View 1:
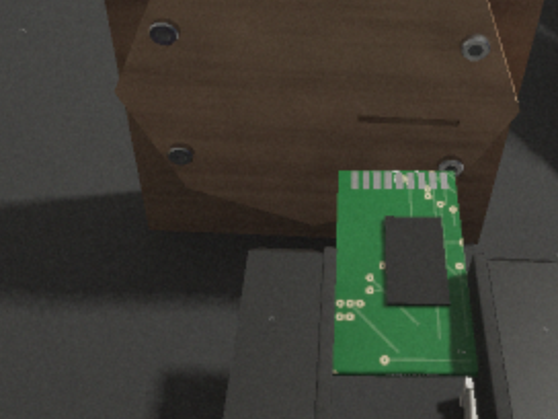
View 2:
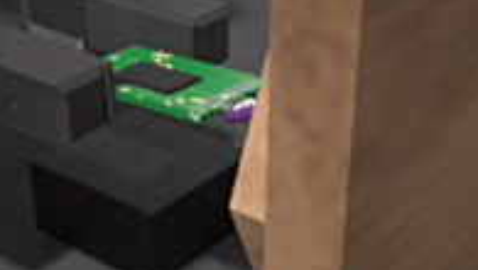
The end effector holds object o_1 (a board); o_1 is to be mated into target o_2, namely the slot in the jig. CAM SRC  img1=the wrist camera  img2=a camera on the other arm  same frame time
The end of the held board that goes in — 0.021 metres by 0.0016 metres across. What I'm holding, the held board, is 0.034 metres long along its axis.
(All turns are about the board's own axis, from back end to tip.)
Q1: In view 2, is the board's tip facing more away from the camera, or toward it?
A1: Toward

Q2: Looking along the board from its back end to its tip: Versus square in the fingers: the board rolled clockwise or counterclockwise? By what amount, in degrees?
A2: Counterclockwise, 3.9 degrees

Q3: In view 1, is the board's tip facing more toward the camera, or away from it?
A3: Away
